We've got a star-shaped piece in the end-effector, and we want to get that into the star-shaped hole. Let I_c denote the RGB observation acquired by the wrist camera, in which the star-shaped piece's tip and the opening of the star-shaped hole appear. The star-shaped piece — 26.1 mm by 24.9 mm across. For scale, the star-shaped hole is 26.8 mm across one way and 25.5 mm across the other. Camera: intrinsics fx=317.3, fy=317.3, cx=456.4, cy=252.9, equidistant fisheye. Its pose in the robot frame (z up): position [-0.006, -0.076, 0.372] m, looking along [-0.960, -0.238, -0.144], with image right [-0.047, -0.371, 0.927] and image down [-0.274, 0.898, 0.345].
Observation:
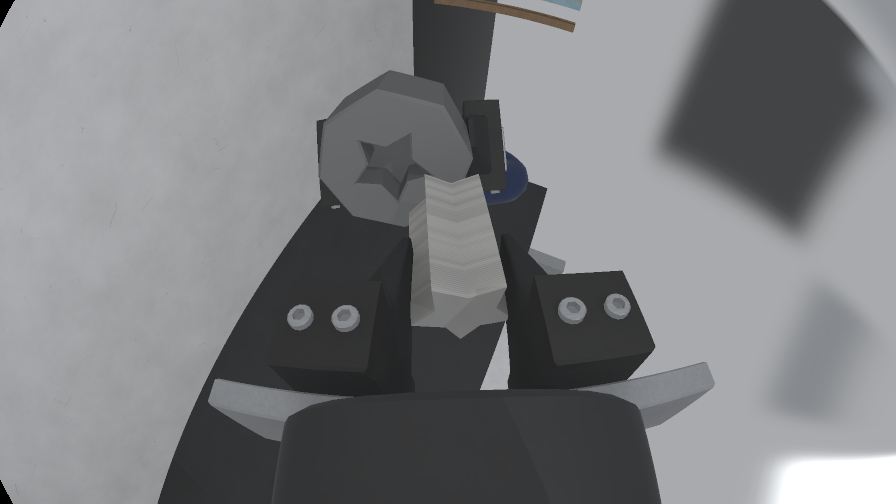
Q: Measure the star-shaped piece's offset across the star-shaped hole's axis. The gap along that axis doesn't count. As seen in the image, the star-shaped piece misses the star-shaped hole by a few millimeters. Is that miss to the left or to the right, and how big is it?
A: To the right, 20.6 mm

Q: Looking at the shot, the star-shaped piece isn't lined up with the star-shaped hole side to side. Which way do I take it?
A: Left

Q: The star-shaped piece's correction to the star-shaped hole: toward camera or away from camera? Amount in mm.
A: Toward camera, 3.3 mm.

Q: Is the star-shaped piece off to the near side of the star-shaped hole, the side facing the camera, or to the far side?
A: far

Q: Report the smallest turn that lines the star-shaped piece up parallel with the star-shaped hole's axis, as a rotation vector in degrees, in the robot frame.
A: [-3, 4, -4]

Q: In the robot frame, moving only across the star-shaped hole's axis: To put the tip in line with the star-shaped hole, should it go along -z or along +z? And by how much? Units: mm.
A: -z, 19.0 mm

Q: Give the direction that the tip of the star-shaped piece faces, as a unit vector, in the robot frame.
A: [-0.40, -0.80, -0.45]

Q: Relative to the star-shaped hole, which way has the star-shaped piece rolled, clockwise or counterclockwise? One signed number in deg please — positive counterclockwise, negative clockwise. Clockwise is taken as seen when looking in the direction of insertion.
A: -8

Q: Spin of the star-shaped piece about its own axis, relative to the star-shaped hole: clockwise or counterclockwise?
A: clockwise

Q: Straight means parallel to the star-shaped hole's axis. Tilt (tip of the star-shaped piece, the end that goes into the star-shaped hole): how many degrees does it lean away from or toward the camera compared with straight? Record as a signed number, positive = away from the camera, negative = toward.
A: -4°

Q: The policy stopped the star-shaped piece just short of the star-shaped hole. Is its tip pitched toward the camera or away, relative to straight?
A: Its tip is pitched toward the camera.

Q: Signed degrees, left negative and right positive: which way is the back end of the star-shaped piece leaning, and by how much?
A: +4°

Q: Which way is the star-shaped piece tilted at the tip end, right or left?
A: Left

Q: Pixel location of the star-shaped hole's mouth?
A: (390, 169)

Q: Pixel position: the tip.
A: (449, 201)

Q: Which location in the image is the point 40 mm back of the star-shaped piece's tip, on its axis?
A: (464, 312)

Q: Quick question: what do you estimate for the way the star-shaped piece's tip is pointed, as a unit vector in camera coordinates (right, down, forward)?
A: [-0.10, -0.76, 0.64]

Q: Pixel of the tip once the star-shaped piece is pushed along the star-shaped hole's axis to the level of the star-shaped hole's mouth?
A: (448, 182)

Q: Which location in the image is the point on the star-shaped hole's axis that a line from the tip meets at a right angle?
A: (385, 187)
